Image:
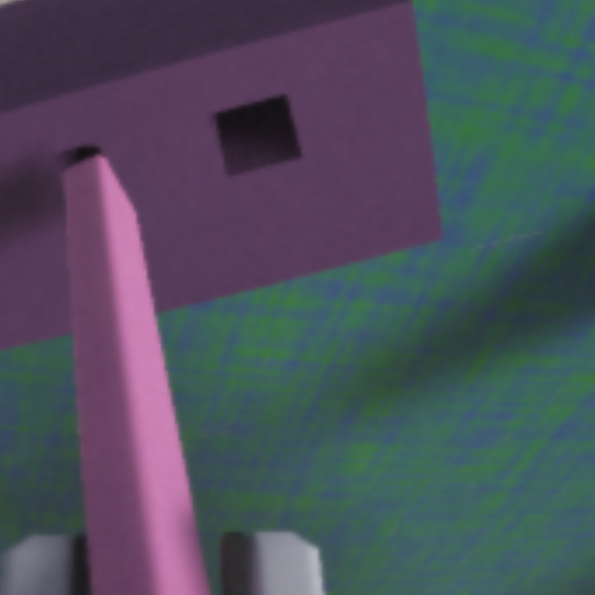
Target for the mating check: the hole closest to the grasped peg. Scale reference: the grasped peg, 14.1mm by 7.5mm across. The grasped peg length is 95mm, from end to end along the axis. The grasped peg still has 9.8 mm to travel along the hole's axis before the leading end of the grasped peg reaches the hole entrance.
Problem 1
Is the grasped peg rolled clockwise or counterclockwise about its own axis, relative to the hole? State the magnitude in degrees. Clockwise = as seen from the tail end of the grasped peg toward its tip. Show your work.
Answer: Across its tip, its midline runs from [85, 200] to [115, 186]
Matched to the hole, that would run from [84, 198] to [116, 187]
So it's rolled about 8° counterclockwise
Answer: 8° counterclockwise
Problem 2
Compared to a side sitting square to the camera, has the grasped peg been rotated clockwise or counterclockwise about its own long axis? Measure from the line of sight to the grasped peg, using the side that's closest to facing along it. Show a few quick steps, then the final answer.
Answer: Across its tip, its midline runs from [85, 200] to [115, 186]
Square to the camera, that would run from [83, 195] to [116, 191]
So it's rolled about 21° counterclockwise
Answer: Counterclockwise
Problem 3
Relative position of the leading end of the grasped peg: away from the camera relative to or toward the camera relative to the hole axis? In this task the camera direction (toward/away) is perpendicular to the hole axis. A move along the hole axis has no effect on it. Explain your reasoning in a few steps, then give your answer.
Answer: Tip at [100, 193], hole at [87, 181]
Gap along the axis ≈ 9.8 mm
Pushed straight in, it lands at [100, 159]
Its miss has a component of 22.8 px toward the camera
Scale that way ≈ 4.49 px/mm
Offset = 22.8 / 4.49 = 5.1 mm
Answer: Toward
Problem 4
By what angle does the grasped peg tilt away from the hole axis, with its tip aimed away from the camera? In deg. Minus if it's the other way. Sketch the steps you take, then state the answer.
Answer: Tip at [100, 193]
50 mm back along its center line: [125, 388]
If it were straight, that would be at [103, 434]
The difference has a component of 40.8 px toward the camera
At about 4.9 px/mm, that's 40.8 / 4.9 = 8.3 mm
Its tail end leans asin(8.3 / 50) = 10° that way, so its tip points away from the camera
Answer: 10
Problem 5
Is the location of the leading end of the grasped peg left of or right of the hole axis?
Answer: Right
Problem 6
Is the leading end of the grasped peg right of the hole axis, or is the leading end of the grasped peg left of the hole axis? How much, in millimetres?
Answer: 2.2 mm right
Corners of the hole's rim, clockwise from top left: [49, 154], [97, 141], [124, 207], [78, 219]
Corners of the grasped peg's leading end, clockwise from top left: [68, 171], [99, 157], [131, 213], [101, 227]
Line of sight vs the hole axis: 37°
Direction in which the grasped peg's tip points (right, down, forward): [-0.14, -0.45, 0.88]
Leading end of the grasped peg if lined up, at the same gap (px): [87, 216]
